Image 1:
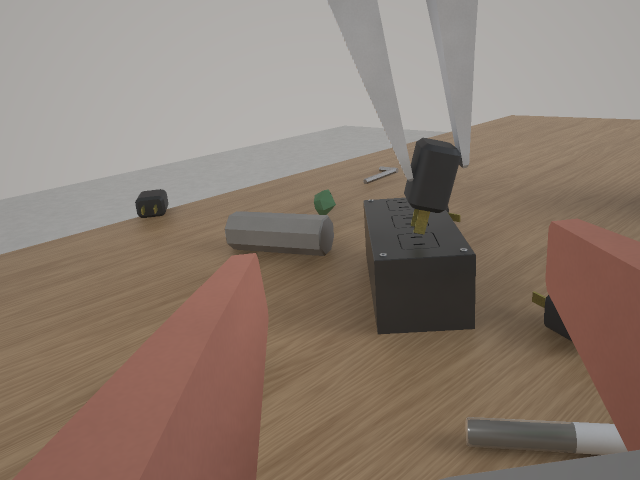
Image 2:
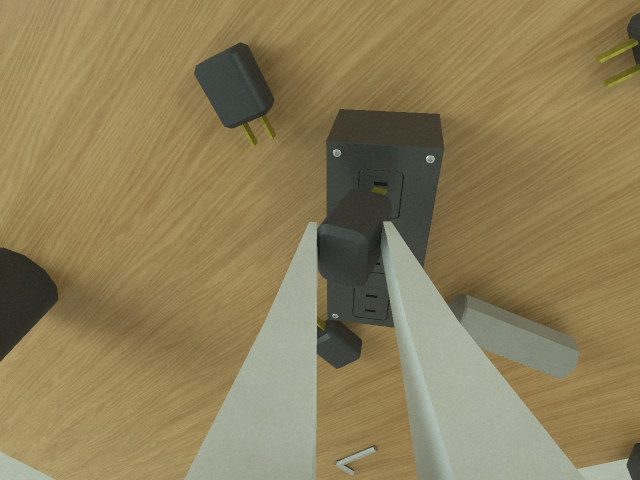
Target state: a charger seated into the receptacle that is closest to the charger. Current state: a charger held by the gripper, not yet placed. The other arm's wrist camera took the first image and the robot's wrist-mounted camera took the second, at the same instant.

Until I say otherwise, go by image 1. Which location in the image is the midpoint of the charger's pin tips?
(417, 230)

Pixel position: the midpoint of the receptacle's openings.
(417, 240)

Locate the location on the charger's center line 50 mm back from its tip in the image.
(438, 146)

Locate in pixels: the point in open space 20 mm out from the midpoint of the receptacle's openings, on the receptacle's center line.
(417, 208)

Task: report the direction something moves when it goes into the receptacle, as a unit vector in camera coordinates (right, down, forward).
[0.08, 0.94, 0.33]

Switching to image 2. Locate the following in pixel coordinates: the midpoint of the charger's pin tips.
(379, 200)

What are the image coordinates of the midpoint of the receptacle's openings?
(379, 194)

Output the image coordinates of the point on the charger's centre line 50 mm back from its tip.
(340, 258)

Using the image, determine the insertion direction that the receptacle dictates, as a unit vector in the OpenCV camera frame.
[0.18, -0.59, 0.79]

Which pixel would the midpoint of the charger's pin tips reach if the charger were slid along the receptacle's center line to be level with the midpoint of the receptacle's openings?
(380, 193)

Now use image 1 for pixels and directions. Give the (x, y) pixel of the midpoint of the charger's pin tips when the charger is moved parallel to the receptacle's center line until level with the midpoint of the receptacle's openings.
(417, 241)

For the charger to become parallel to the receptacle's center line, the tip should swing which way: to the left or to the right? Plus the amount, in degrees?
Right, 15°

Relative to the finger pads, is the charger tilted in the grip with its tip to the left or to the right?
Left

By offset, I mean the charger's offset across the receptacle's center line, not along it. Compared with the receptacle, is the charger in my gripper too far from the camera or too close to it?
It's too close to the camera.

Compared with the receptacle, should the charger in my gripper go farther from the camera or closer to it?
It should go farther from the camera.

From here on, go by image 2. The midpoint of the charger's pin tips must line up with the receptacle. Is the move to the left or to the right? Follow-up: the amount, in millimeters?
Left, 0.4 mm

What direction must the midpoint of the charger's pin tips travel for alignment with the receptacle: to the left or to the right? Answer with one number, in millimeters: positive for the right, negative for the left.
-0.4
